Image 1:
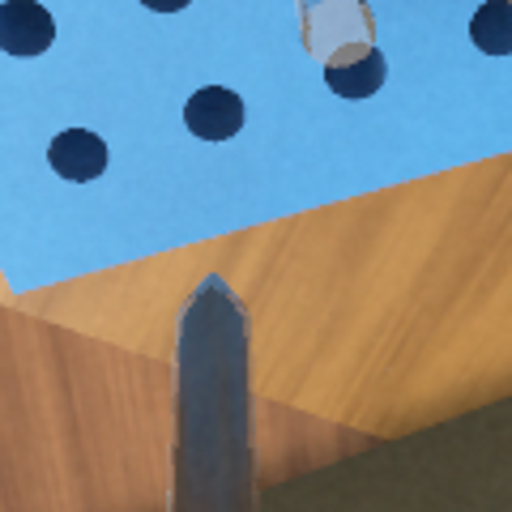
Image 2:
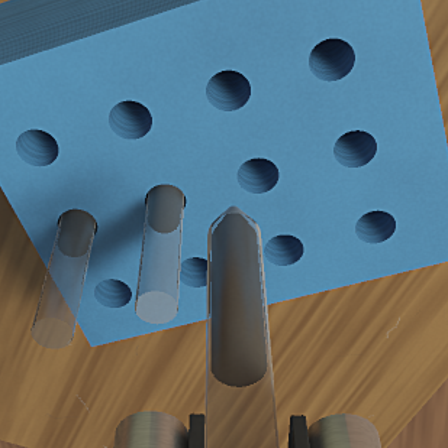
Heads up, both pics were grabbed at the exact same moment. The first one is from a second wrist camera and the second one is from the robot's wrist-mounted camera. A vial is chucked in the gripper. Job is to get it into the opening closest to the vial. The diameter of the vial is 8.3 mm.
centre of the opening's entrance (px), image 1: (214, 114)
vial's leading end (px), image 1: (213, 280)
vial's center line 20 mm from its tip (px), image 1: (213, 403)
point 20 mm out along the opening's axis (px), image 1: (214, 179)
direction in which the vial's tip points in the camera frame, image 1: [0.00, -0.46, 0.89]
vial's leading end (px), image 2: (233, 211)
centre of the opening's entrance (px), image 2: (228, 91)
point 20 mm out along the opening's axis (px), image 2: (229, 138)
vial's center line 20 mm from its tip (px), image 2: (235, 283)
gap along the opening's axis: 44 mm
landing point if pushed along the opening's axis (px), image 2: (229, 91)
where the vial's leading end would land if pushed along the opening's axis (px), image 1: (213, 113)
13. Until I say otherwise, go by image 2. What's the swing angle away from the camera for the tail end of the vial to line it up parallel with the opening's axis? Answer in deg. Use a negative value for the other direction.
+3
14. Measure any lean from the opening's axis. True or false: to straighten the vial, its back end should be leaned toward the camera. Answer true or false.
false
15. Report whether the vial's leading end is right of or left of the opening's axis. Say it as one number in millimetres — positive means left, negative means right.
0
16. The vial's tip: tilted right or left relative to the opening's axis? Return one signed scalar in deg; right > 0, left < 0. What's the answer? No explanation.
0
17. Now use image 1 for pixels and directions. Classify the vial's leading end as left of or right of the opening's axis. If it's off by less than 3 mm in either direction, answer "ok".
ok
